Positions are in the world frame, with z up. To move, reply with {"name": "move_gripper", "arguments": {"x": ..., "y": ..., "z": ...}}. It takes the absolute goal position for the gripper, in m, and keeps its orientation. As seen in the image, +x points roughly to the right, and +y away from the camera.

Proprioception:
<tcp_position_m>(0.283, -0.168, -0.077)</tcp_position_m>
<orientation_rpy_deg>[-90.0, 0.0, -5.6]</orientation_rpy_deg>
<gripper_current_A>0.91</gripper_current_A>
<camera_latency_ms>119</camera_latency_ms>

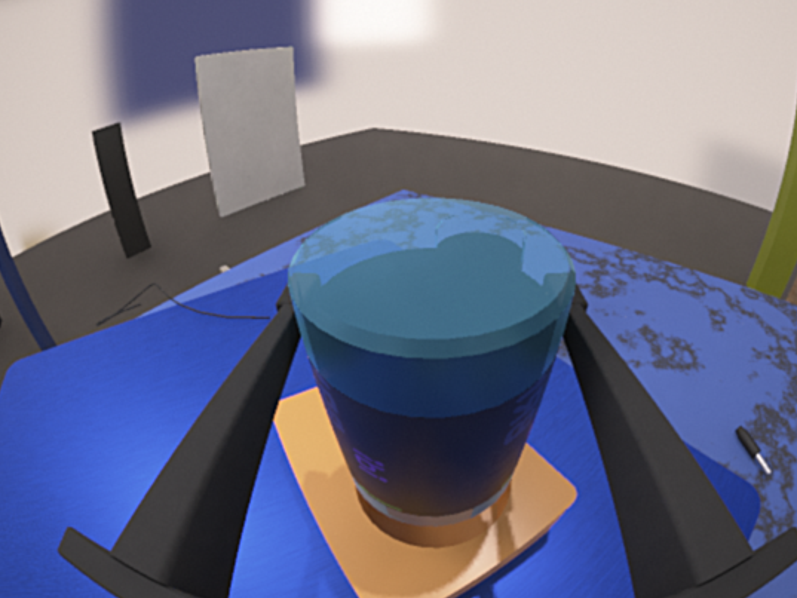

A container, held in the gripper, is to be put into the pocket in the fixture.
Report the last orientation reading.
[-90.0, 0.0, -5.6]

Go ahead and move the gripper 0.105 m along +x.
{"name": "move_gripper", "arguments": {"x": 0.388, "y": -0.168, "z": -0.077}}

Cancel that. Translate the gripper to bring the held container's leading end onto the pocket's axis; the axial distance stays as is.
{"name": "move_gripper", "arguments": {"x": 0.284, "y": -0.168, "z": -0.077}}
